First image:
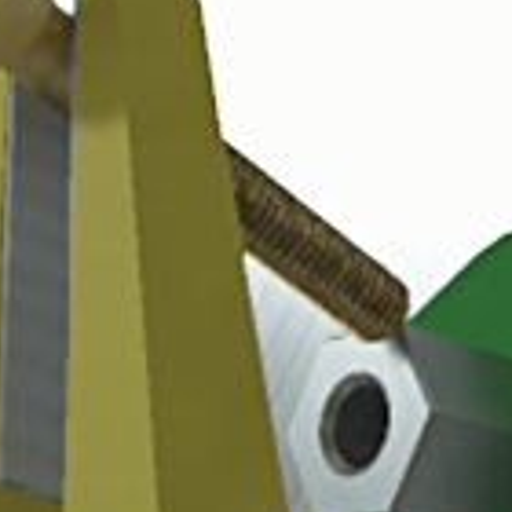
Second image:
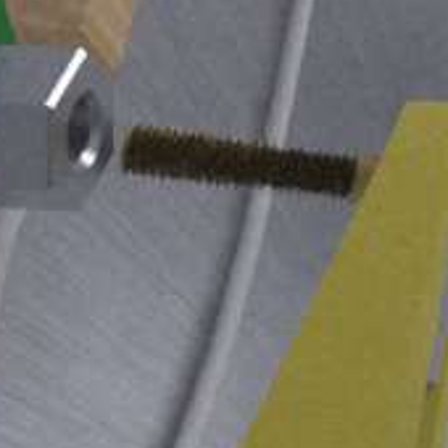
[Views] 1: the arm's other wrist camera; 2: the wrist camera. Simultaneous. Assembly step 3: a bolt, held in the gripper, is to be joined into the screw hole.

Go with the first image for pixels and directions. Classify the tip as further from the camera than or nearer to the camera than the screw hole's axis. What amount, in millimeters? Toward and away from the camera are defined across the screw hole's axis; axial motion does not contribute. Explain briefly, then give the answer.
The first image: tip at (382, 311), screw hole at (354, 423)
The second image: tip at (125, 147), screw hole at (84, 130)
Let g be the gap along the axis, d the offset away from the first image's camera, and s the offset downward in the first image
s ≈ -7.2 mm
In the first image it looks 0.0 mm out along the axis: 0.76 g + 0.65 d + 0.03 s = 0.0
In the second image it looks 1.3 mm across the axis (down is positive): -1.0 d - 0.09 s = 1.3
Solving: g = 0.8 mm, d = -0.7 mm
Answer: nearer, 0.7 mm
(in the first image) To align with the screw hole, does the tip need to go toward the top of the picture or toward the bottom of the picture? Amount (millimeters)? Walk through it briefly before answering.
Tip at (382, 311), screw hole at (354, 423)
Gap along the axis ≈ 0.7 mm
Pushed straight in, it lands at (390, 314)
Its miss has a component of 115.1 px toward the top of the picture
Scale that way ≈ 15.87 px/mm
Offset = 115.1 / 15.87 = 7.3 mm
Answer: down, 7.3 mm
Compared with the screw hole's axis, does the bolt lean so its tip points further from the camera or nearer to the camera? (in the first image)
further
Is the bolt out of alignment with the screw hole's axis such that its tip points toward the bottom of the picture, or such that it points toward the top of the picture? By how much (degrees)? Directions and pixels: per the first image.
down, 15 deg
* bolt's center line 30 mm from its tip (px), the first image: (61, 60)
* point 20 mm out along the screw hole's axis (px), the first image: (99, 349)
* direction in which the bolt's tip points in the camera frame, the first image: [0.70, 0.56, 0.45]
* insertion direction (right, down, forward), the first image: [0.83, 0.33, 0.44]
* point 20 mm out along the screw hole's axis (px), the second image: (317, 140)
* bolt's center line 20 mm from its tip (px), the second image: (350, 177)
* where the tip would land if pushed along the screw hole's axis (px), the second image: (117, 146)
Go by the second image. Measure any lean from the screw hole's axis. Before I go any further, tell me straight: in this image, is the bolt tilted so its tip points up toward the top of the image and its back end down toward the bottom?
Yes
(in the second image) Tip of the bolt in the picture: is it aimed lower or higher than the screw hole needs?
higher
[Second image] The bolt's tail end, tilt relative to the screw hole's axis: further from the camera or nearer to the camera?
further
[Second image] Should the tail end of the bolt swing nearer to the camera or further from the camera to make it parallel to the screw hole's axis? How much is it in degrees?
nearer, 14 deg
